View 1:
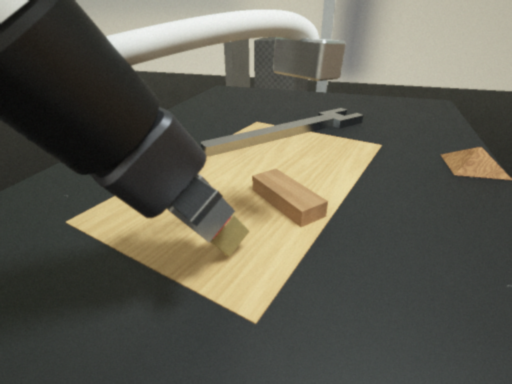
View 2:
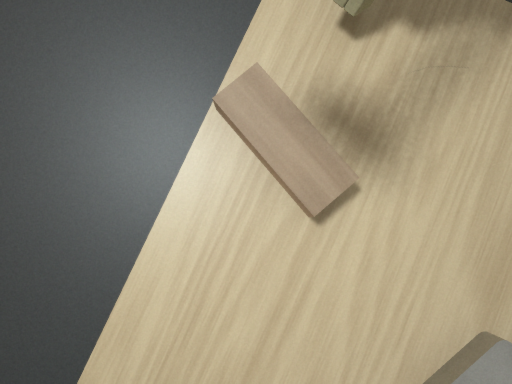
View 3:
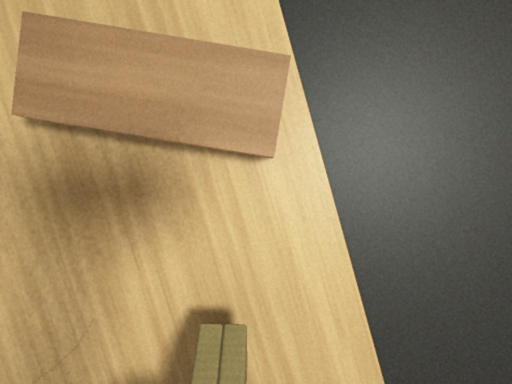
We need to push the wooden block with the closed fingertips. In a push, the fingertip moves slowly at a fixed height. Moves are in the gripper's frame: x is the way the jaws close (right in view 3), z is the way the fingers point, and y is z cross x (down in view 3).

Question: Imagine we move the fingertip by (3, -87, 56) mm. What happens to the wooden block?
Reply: It slides, and turns counterclockwise by about 55° (seen from above).

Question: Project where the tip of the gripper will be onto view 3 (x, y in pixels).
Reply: (237, 25)

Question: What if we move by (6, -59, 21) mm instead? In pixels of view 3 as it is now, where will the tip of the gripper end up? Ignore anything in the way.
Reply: (242, 161)

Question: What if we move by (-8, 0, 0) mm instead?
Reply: (201, 344)

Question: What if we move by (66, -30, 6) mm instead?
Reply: (445, 276)
